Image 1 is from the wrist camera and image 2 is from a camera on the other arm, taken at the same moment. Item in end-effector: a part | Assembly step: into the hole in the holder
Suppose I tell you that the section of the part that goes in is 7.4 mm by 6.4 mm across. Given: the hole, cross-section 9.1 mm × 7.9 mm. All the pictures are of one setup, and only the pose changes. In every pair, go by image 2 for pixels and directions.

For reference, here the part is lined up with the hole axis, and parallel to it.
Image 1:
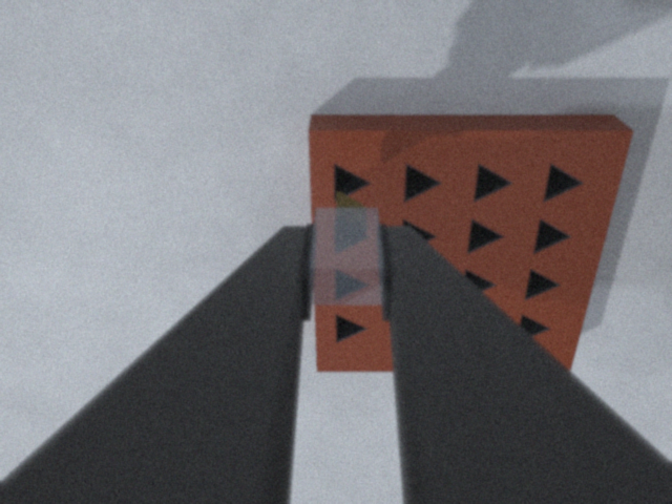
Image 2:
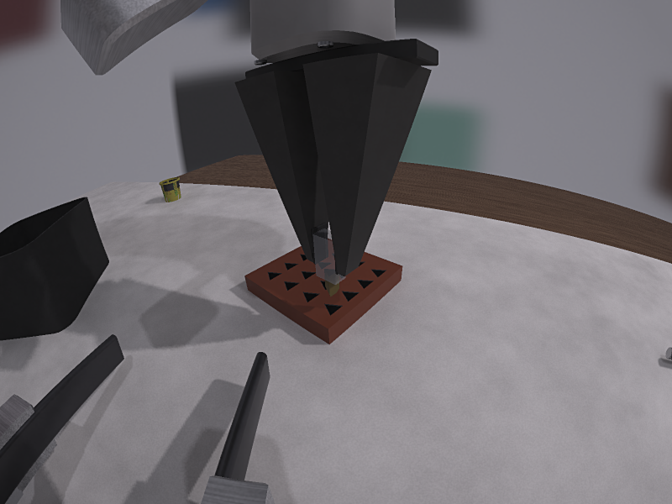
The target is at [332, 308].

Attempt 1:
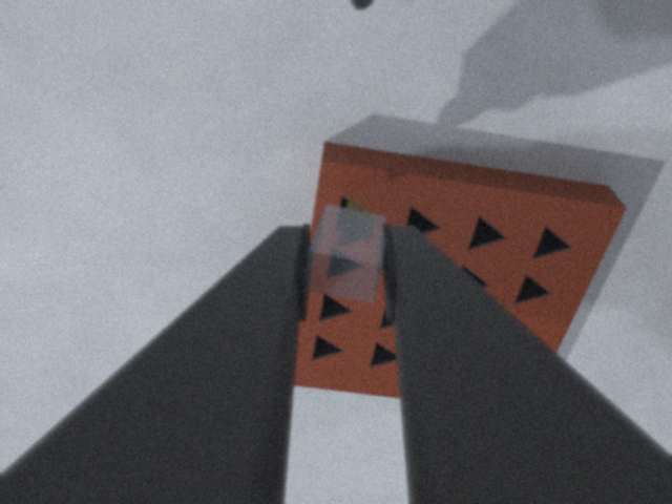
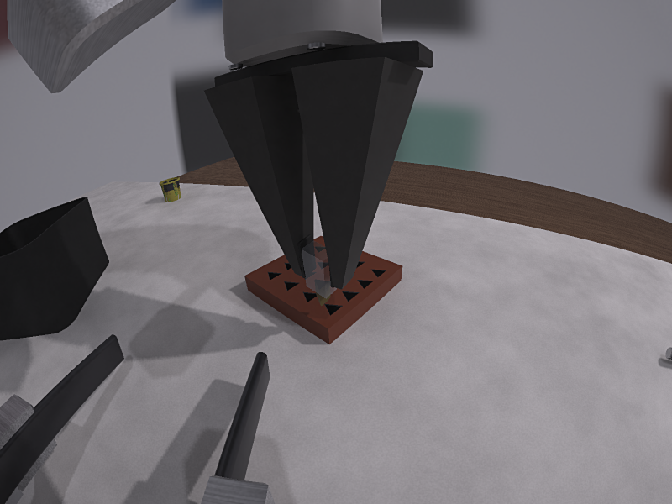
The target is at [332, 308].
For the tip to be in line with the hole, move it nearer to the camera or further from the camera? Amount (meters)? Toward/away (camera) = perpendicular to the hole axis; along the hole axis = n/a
Further, 0.0042 m
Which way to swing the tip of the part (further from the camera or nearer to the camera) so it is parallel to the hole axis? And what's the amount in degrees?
Nearer, 10 deg

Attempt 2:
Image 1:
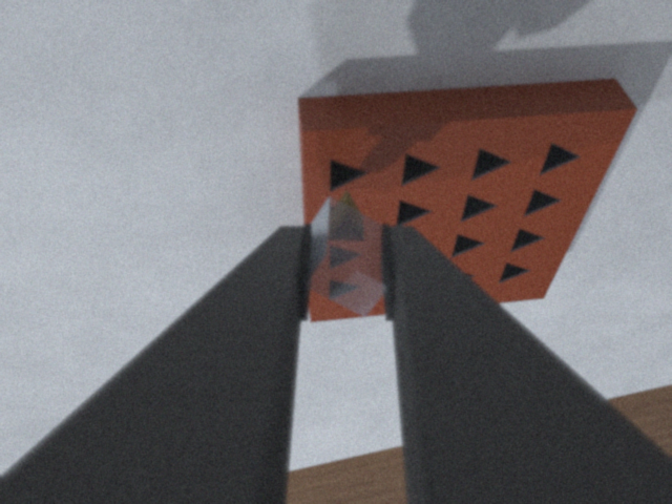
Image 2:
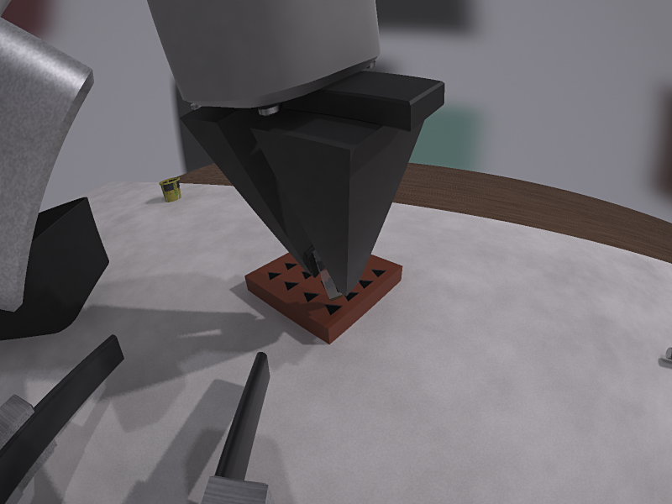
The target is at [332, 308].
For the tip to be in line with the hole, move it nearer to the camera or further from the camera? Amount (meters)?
Nearer, 0.0024 m
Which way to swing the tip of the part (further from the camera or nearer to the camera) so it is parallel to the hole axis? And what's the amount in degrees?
Nearer, 20 deg
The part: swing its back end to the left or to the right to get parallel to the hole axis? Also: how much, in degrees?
Right, 7 deg

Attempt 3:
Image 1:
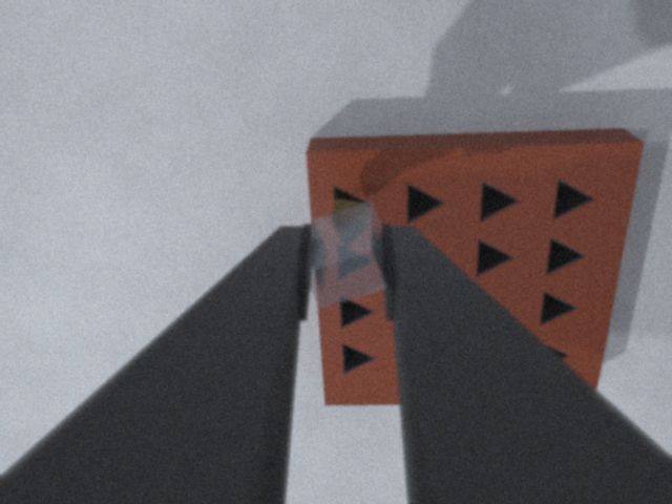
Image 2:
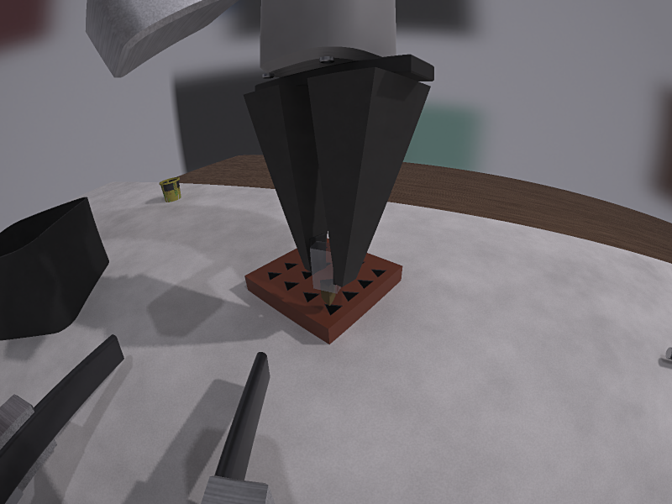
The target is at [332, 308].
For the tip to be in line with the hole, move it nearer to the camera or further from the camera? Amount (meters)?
Further, 0.0005 m
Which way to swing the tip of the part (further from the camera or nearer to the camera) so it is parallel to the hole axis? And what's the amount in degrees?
0 deg
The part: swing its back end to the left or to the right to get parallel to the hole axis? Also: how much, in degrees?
0 deg

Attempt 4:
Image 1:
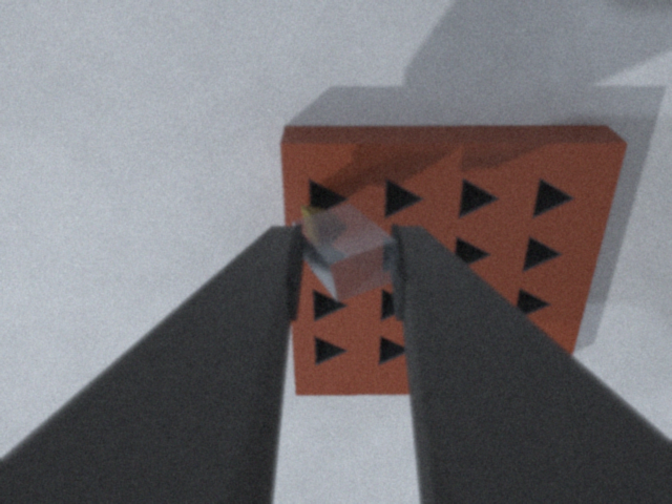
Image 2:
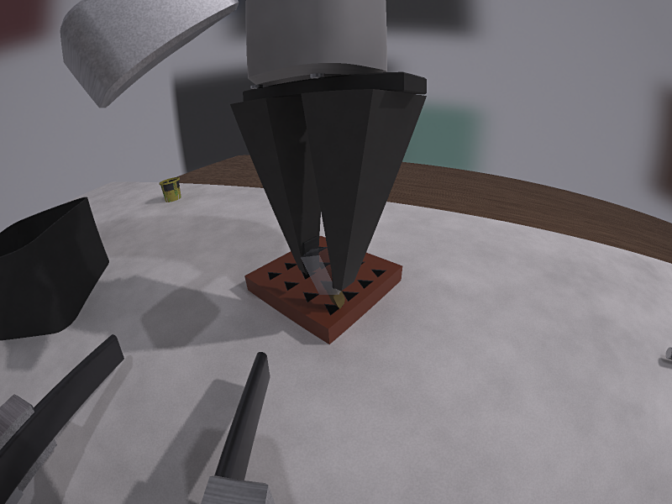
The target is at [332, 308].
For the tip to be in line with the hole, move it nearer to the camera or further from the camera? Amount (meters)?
Nearer, 0.0002 m
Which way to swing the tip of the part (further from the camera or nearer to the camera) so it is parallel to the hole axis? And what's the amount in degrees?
Further, 8 deg
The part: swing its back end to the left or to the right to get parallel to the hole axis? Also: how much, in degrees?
Right, 21 deg
